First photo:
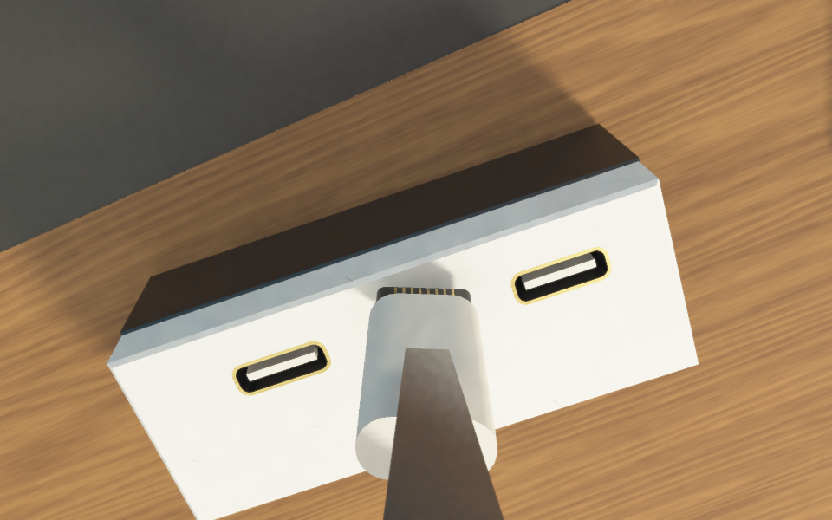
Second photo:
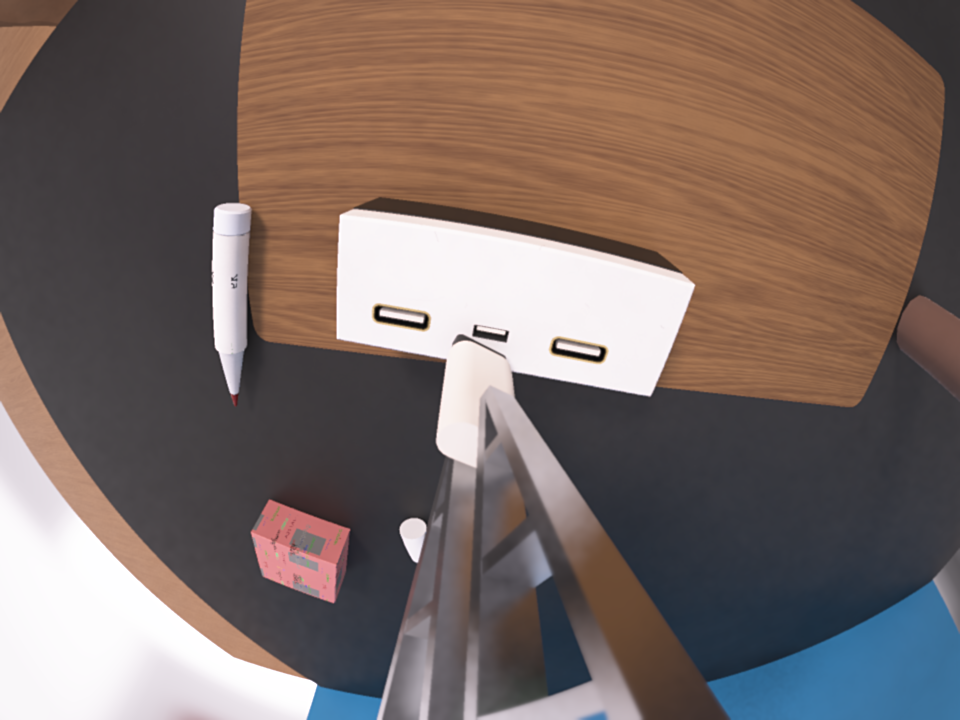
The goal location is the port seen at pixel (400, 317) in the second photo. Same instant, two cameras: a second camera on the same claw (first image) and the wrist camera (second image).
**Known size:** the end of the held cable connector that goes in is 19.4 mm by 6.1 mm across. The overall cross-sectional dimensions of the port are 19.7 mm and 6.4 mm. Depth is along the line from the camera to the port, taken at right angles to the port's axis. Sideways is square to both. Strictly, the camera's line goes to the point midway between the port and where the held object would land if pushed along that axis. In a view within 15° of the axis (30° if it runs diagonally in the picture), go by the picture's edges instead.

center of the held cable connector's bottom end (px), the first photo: x=423, y=300
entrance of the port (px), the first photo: x=561, y=276
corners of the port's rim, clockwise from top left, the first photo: x=512, y=277, x=602, y=247, x=609, y=274, x=520, y=303
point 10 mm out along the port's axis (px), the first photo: x=573, y=296
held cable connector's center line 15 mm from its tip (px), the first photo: x=424, y=337
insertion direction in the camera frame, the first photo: [-0.08, -0.39, 0.92]
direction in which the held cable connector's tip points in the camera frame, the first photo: [0.00, -0.42, 0.91]
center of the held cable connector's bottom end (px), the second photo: x=479, y=351
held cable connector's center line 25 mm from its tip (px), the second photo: x=479, y=393
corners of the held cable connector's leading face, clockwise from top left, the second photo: x=458, y=331, x=508, y=356, x=499, y=369, x=450, y=345
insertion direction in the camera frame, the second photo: [0.08, -0.49, 0.87]
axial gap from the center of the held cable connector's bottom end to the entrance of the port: 3 mm
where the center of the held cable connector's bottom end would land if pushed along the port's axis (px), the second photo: x=480, y=347
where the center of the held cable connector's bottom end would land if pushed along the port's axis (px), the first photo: x=422, y=295
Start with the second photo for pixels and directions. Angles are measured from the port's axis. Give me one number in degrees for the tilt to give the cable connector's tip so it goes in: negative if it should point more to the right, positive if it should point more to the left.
-4°
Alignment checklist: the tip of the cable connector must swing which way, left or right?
right
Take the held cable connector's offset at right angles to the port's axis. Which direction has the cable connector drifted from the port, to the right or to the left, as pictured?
It has drifted to the right.
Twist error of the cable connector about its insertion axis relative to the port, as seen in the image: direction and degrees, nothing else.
clockwise 20°
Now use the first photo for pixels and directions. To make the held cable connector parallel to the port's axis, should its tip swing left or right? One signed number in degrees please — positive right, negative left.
-5
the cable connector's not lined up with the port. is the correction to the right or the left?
to the right
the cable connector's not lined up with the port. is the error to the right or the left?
to the left
